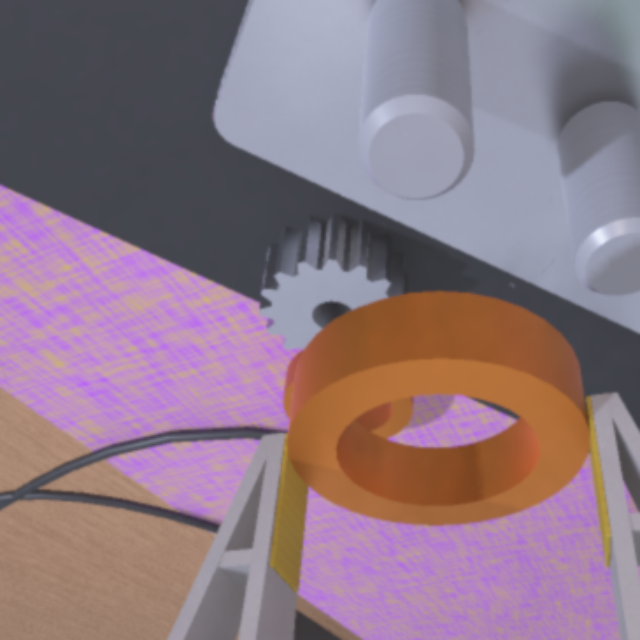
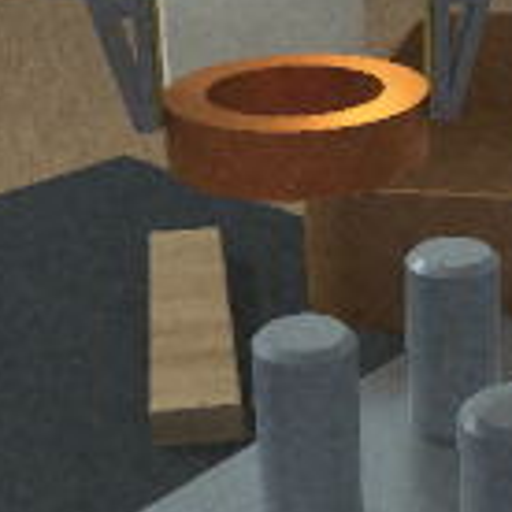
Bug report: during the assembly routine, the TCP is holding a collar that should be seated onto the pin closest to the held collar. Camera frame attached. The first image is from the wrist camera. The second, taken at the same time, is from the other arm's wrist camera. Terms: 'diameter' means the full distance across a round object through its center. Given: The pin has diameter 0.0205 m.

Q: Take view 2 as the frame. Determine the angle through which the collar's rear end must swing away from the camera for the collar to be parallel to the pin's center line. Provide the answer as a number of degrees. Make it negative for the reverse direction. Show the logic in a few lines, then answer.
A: If it were straight, the collar would be seen about 71° from end-on
It's seen about 71° from end-on
Its rear end leans 71 - 71 = 0°
Final answer: 0
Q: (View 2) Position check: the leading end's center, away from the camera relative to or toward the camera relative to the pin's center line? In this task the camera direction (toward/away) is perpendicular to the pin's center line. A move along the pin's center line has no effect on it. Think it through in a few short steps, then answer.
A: View 2: leading end at (298, 155), pin at (303, 332)
View 1: leading end at (437, 394), pin at (416, 158)
Let g be the gap along the axis, d the offset away from view 2's camera, and s the offset to the right in view 2
s ≈ 0.4 mm
In view 2 it looks 30.7 mm out along the axis: 0.9 g + 0.43 d = 30.7
In view 1 it looks 34.9 mm out along the axis: 0.57 g - 0.8 d - 0.19 s = 34.9
Solving: g = 41.0 mm, d = -14.5 mm
Final answer: toward
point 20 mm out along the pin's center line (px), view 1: (415, 236)
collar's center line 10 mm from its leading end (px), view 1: (437, 445)
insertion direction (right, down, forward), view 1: [0.00, -0.85, 0.52]
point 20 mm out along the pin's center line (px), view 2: (299, 236)
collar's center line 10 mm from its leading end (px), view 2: (295, 100)
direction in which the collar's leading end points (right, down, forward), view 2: [0.03, 0.95, 0.32]
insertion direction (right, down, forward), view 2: [0.04, 0.95, 0.32]
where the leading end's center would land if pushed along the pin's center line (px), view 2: (307, 366)
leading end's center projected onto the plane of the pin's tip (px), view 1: (435, 223)
